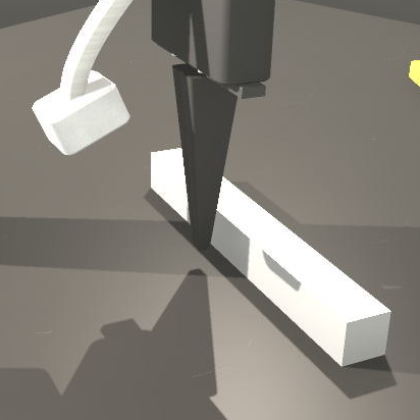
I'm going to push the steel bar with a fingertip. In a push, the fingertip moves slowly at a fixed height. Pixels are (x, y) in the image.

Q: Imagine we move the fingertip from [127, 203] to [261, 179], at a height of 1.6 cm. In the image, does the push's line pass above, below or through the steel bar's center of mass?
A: Above it

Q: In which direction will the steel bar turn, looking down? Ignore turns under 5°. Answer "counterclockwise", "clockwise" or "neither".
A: clockwise
